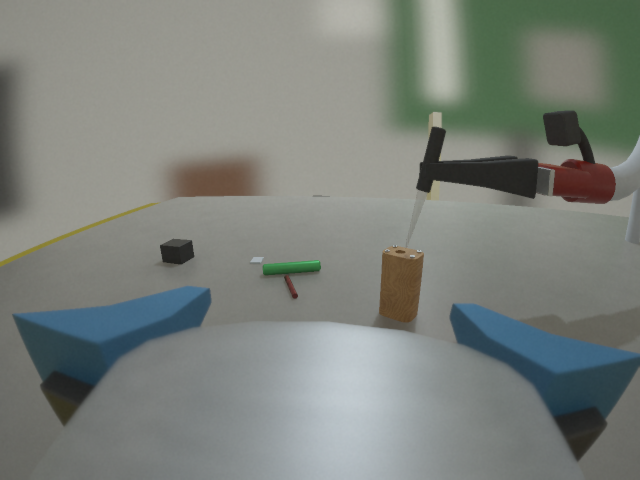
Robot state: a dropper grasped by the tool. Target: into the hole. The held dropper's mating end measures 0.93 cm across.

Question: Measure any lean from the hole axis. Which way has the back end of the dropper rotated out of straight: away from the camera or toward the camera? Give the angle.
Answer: Away from the camera, 5°
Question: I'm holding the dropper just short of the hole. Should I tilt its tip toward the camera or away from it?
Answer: Away from the camera.
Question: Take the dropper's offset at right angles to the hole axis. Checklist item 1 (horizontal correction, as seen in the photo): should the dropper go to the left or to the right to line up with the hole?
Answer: Left
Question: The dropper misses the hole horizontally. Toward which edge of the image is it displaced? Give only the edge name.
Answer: right
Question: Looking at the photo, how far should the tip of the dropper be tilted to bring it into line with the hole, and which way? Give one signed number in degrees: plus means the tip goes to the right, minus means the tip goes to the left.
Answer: 13°
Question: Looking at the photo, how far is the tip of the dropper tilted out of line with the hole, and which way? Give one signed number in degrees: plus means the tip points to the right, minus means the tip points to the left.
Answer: -13°
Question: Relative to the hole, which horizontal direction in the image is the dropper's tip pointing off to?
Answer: Left
